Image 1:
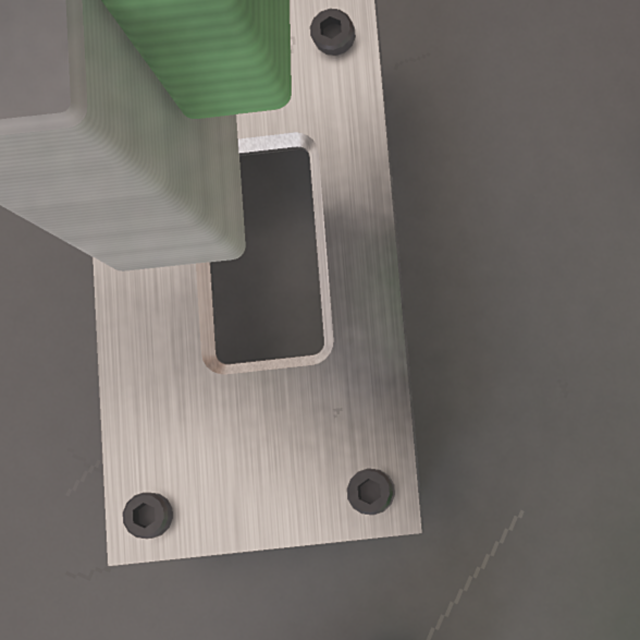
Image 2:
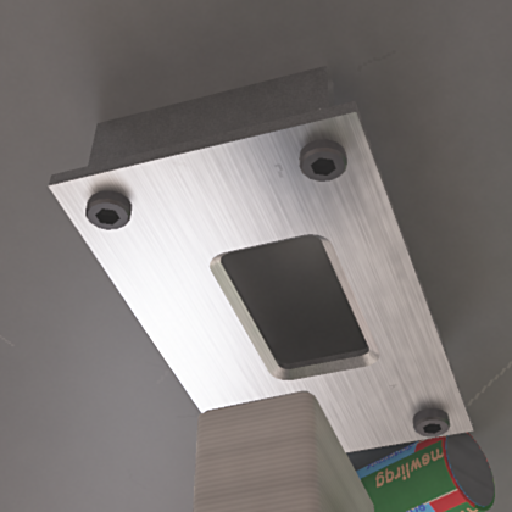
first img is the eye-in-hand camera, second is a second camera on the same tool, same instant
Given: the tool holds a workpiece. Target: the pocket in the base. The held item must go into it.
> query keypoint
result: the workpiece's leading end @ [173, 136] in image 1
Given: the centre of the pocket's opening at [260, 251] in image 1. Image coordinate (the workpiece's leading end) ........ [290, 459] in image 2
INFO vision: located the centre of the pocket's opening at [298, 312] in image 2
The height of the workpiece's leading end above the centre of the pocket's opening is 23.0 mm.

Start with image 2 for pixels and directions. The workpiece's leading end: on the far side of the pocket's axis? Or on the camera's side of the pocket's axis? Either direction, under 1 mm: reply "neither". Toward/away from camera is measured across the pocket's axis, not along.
Camera's side
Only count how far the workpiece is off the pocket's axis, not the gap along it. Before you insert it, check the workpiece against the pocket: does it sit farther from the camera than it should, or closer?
Closer
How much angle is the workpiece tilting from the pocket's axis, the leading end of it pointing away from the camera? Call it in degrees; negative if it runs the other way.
0
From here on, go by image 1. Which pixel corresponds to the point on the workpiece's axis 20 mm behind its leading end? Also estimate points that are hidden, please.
[53, 16]
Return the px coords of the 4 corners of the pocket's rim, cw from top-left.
[199, 154], [306, 141], [323, 352], [213, 364]
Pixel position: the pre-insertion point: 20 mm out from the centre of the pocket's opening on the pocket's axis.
[189, 191]
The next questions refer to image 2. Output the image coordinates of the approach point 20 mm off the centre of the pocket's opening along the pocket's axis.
[301, 453]
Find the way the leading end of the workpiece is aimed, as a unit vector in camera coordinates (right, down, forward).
[-0.01, -0.61, 0.79]
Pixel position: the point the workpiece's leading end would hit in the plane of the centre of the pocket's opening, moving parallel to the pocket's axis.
[288, 293]
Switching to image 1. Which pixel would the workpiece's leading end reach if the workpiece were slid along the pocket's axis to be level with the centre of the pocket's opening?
[257, 217]
